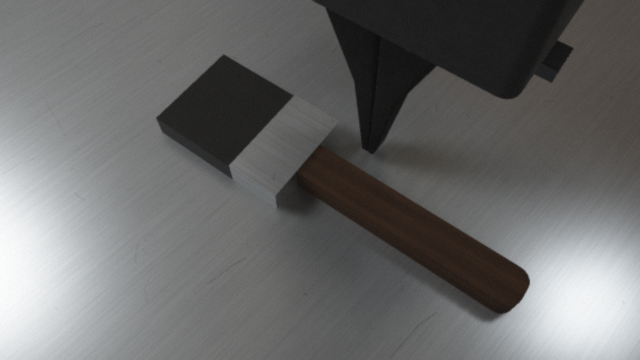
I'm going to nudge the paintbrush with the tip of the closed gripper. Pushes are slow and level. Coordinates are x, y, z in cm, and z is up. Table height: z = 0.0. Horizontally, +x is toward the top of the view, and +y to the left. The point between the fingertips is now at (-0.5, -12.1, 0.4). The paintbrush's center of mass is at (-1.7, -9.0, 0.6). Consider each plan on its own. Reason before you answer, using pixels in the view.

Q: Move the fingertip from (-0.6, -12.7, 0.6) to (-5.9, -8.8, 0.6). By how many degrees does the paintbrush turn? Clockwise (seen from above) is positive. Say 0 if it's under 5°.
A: Center of mass: (307, 163)
Path: (386, 144) to (301, 251)
Looking along the push, its line passes 2.4 cm left of the center of mass.
Pushing on the left turns it clockwise.
Answer: 35

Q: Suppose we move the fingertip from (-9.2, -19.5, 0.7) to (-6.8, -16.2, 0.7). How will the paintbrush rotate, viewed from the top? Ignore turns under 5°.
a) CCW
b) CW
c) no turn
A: Center of mass: (307, 163)
Path: (574, 329) to (482, 270)
Looking along the push, its line passes 0.1 cm right of the center of mass.
That leaves almost no lever to turn it.
Answer: c

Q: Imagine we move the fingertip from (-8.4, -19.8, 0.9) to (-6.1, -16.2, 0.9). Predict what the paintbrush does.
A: Center of mass: (307, 163)
Path: (579, 308) to (478, 253)
Looking along the push, its line passes 0.1 cm right of the center of mass.
That leaves almost no lever to turn it.
Answer: It slides along with almost no turn.

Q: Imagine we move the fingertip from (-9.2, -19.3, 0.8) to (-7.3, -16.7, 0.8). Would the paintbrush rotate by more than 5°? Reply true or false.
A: Center of mass: (307, 163)
Path: (570, 327) to (496, 280)
The line of the push goes through the center of mass.
That leaves almost no lever to turn it.
Answer: false

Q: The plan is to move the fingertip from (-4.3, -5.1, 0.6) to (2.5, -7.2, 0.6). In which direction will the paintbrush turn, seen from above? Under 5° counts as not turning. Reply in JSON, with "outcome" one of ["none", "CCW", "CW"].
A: Center of mass: (307, 163)
Path: (216, 217) to (272, 92)
Looking along the push, its line passes 2.9 cm left of the center of mass.
Pushing on the left turns it clockwise.
Answer: {"outcome": "CW"}
